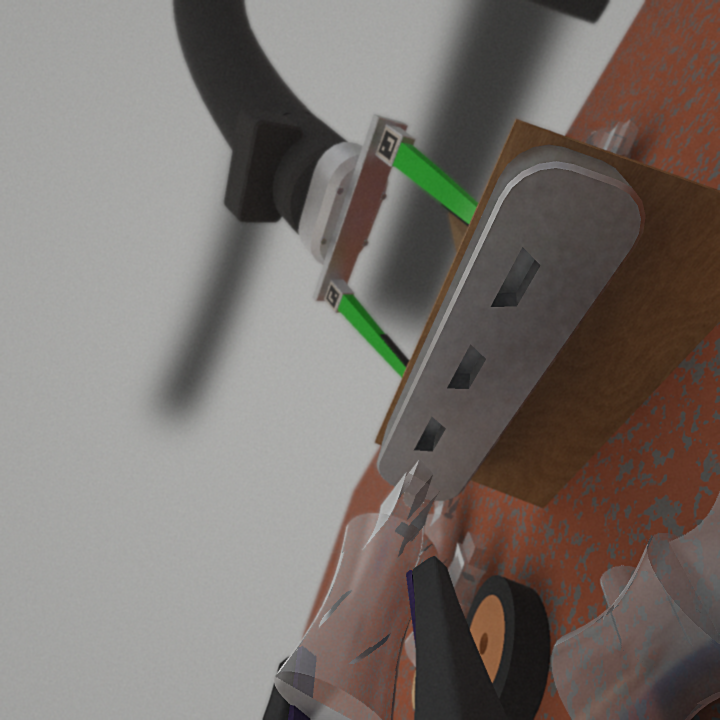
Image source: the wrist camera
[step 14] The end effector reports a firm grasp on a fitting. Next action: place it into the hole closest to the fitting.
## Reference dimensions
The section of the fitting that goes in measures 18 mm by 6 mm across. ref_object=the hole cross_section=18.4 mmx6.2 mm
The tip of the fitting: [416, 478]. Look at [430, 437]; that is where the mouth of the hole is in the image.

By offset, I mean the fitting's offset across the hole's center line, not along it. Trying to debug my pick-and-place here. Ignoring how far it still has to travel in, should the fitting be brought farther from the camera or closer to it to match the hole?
Farther
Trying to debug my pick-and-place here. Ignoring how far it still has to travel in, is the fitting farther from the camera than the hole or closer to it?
Closer
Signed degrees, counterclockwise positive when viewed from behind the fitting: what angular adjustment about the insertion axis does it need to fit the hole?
+5
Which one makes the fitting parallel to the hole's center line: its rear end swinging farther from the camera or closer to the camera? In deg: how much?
0°
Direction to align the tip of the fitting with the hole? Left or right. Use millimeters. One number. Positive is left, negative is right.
-2.2
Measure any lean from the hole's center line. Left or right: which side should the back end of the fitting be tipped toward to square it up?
Right
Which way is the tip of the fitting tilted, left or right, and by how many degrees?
Right, 7 degrees
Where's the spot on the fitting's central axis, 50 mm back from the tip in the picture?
[355, 642]
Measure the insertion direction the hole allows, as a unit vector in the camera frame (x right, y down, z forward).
[0.25, -0.57, 0.79]
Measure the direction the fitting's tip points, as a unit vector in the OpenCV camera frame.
[0.37, -0.54, 0.76]
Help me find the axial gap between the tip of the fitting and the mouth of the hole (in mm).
21.2 mm
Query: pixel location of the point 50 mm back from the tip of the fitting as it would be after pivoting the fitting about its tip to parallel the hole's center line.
[383, 652]
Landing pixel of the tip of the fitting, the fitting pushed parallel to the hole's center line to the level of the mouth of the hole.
[425, 430]
